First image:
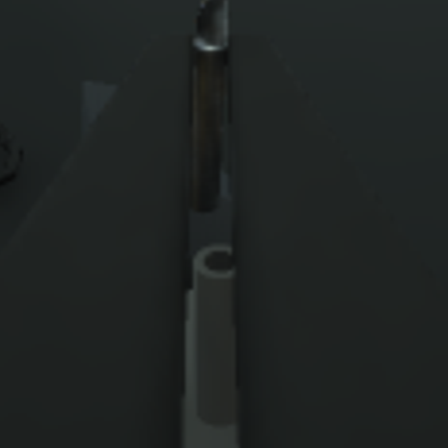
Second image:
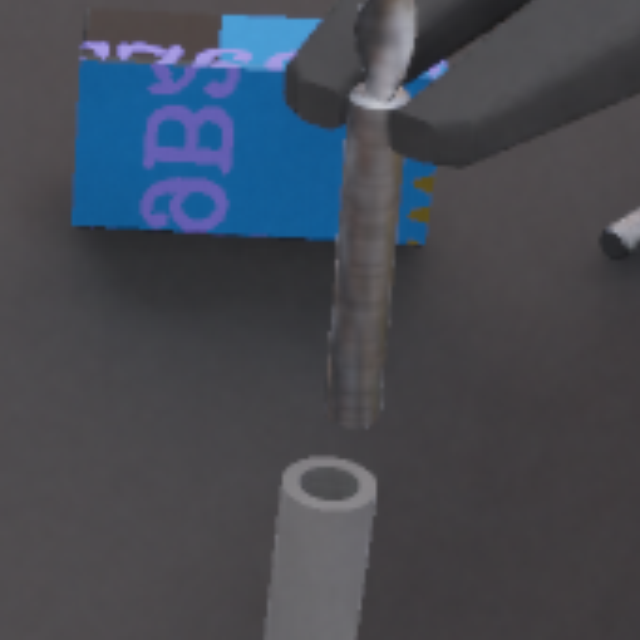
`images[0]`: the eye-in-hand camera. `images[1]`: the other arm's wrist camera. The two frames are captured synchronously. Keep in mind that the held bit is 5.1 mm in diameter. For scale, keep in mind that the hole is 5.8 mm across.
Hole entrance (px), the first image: (220,261)
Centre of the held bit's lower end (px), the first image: (202,206)
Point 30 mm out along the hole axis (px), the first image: (221,117)
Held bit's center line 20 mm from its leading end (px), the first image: (208,107)
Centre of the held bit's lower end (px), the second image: (351,417)
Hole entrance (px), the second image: (329,483)
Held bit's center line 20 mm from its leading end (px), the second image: (368,222)
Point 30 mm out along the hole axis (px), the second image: (364,204)
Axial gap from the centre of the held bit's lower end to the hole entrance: 10 mm
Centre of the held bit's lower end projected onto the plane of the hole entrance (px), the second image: (340,507)
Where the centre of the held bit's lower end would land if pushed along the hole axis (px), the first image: (203,251)
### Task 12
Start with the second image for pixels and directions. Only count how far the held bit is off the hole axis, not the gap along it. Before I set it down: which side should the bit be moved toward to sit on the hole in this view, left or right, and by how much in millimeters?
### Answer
Left, 1 millimeter
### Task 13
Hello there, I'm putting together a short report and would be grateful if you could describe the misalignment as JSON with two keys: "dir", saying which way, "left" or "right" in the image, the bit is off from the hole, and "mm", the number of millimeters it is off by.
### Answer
{"dir": "right", "mm": 1}
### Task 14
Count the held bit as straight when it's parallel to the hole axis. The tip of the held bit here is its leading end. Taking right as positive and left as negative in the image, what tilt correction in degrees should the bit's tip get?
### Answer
-2°
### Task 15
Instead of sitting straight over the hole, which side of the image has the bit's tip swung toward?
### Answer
Right
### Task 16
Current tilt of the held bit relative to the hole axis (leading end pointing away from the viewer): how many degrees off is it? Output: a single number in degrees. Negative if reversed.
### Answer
-1
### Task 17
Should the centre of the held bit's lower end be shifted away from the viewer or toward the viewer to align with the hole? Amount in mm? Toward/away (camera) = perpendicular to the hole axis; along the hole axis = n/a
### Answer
4 mm away
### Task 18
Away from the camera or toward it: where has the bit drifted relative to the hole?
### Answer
Toward it
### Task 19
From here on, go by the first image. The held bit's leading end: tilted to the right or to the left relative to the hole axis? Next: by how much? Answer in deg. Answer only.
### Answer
2° left
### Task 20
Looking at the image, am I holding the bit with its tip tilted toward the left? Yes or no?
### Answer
Yes
